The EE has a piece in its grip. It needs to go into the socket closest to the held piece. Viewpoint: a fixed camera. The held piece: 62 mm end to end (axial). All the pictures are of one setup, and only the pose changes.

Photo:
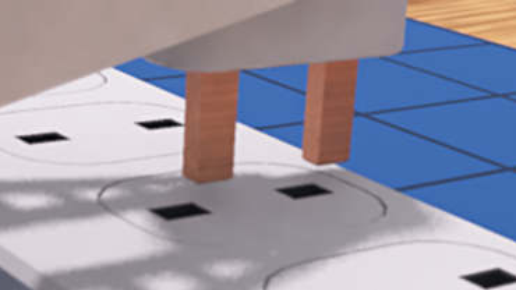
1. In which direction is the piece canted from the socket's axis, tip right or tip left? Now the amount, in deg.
0.0 degrees
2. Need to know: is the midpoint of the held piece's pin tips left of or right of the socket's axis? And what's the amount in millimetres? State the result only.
Right, 3.2 mm
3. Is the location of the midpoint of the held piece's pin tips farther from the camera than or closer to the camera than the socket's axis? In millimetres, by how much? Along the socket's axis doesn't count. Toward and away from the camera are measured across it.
Farther, 9.7 mm
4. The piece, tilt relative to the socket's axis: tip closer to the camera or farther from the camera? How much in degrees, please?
0.0 degrees

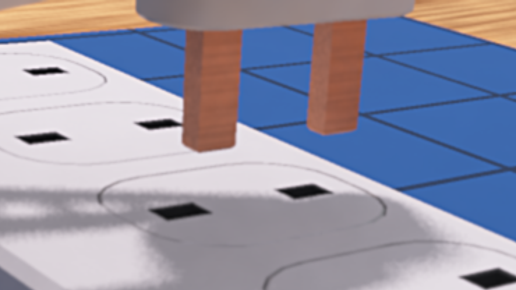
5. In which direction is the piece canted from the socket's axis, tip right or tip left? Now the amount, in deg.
0.0 degrees
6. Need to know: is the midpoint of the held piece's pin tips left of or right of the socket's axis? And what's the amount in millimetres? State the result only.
Right, 3.4 mm
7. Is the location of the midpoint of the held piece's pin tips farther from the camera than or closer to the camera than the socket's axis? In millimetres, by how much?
Closer, 0.3 mm
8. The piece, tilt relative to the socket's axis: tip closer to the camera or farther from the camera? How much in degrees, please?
0.0 degrees

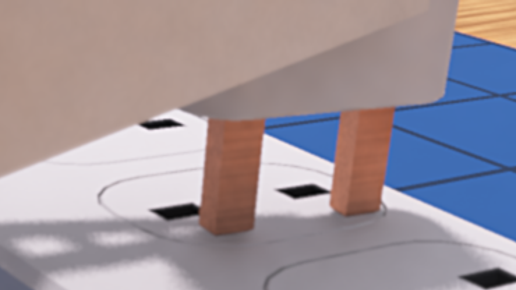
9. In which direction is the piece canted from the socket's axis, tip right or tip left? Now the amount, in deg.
Left, 2.1 degrees
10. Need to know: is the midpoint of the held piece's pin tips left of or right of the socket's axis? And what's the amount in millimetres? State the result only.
Right, 7.0 mm
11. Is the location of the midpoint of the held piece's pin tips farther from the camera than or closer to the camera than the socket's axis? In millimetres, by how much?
Closer, 8.4 mm
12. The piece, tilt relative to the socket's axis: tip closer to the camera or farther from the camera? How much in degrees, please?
Farther, 1.3 degrees

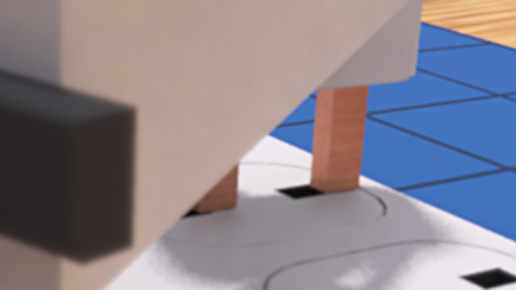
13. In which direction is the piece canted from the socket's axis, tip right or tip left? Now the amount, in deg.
0.0 degrees
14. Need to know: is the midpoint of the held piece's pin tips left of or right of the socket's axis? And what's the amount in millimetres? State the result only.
Right, 4.3 mm
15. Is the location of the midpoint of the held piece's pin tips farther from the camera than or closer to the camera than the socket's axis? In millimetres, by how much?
Farther, 1.5 mm
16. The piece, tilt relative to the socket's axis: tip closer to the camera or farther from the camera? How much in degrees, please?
0.0 degrees

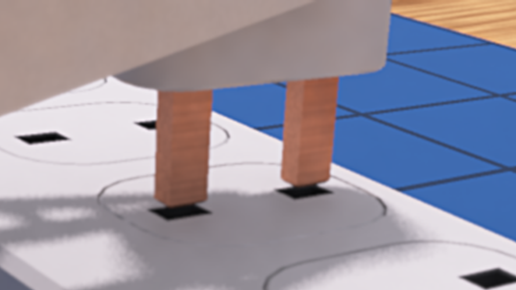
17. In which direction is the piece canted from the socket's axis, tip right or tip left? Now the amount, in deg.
0.0 degrees
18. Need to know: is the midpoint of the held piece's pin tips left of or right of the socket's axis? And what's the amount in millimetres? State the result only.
0.0 mm
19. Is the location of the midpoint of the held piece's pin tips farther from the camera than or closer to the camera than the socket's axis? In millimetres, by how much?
0.0 mm
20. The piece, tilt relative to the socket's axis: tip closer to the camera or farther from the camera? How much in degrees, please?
0.0 degrees

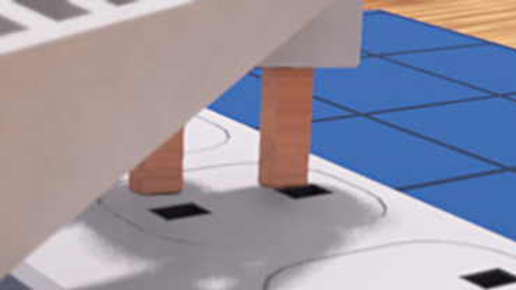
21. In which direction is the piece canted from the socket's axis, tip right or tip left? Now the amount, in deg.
Right, 1.1 degrees
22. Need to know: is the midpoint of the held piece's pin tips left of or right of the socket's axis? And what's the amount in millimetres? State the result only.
Left, 3.4 mm
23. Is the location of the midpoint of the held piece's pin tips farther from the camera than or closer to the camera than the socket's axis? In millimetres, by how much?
Closer, 2.1 mm
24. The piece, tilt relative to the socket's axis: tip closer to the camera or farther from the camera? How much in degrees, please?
Closer, 9.8 degrees

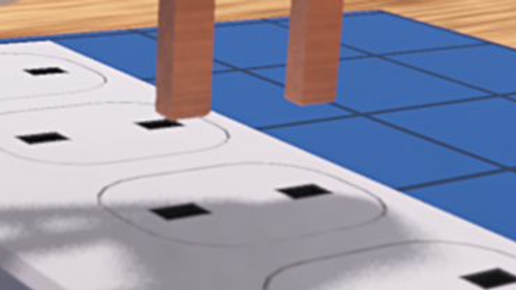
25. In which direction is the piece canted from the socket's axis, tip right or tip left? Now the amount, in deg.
0.0 degrees
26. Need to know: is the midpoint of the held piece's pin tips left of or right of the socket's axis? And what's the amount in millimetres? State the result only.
Left, 0.2 mm
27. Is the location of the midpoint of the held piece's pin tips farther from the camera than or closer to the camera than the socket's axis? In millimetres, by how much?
0.0 mm
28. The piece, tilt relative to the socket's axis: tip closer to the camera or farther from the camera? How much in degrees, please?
0.0 degrees

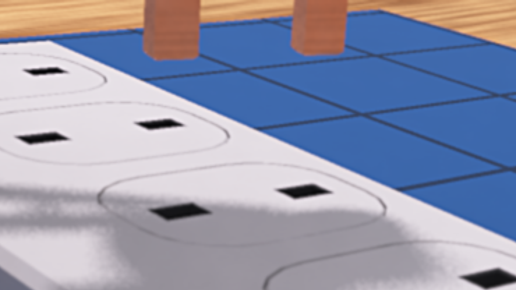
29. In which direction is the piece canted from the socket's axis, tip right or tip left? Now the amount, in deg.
0.0 degrees
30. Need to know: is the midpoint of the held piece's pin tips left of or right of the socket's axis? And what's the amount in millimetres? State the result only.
Left, 1.0 mm
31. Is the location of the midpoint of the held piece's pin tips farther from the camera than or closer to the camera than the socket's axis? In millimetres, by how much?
Closer, 1.8 mm
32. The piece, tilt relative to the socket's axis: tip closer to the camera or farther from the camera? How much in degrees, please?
0.0 degrees
